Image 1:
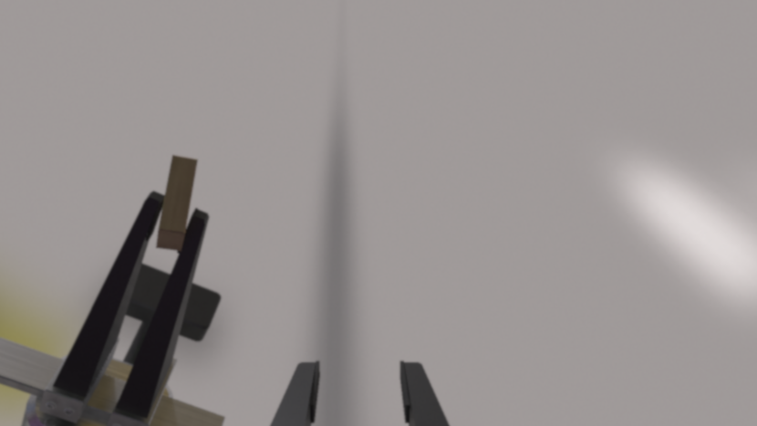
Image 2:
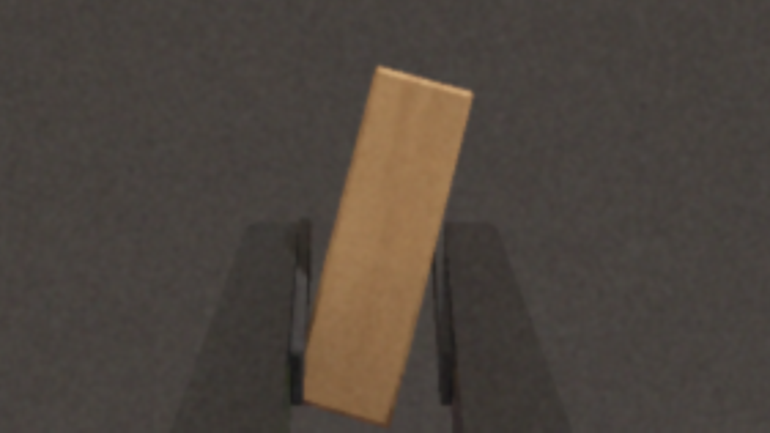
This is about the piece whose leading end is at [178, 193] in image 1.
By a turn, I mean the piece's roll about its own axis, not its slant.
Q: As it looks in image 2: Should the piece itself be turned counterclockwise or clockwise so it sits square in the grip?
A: counterclockwise
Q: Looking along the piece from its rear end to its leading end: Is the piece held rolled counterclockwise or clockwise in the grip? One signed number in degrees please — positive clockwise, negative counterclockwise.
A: 15
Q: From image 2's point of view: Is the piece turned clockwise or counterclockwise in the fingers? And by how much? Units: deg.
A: 15° clockwise
